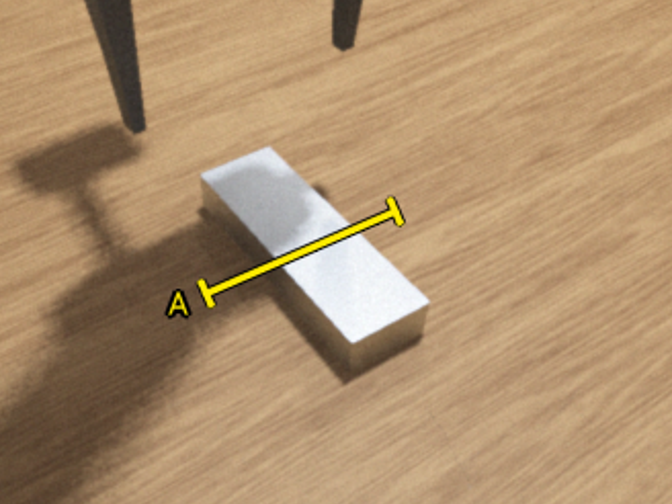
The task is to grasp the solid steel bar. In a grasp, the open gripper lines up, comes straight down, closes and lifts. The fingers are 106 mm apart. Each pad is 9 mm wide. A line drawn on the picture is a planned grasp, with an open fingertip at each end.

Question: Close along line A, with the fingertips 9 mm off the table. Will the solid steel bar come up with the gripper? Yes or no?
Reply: Yes
